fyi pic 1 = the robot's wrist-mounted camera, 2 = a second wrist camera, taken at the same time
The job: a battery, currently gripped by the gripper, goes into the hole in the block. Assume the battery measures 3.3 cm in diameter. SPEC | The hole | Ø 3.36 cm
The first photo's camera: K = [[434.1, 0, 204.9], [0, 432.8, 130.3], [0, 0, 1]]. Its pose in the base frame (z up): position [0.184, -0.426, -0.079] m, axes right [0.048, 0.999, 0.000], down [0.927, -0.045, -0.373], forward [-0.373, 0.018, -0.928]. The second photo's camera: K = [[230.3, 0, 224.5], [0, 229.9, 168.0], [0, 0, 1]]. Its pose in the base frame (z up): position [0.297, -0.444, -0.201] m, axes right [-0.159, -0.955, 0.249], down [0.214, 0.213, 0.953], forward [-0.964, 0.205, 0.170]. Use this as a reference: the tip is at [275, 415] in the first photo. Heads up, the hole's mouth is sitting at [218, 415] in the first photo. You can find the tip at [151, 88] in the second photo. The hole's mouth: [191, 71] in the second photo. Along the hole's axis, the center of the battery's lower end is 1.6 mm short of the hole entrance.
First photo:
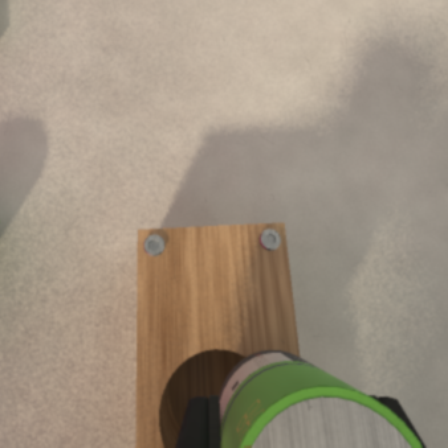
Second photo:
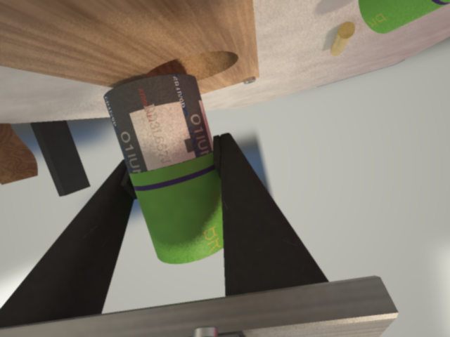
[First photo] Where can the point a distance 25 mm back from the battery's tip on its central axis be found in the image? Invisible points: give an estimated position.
[292, 441]
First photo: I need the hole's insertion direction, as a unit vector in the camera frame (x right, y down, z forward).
[0.00, 0.37, 0.93]
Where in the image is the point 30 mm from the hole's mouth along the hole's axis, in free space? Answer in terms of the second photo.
[213, 153]
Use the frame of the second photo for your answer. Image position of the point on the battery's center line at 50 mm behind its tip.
[189, 214]
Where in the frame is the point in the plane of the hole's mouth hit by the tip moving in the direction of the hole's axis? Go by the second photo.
[150, 84]
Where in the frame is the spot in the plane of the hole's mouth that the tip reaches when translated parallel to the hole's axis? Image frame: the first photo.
[274, 414]
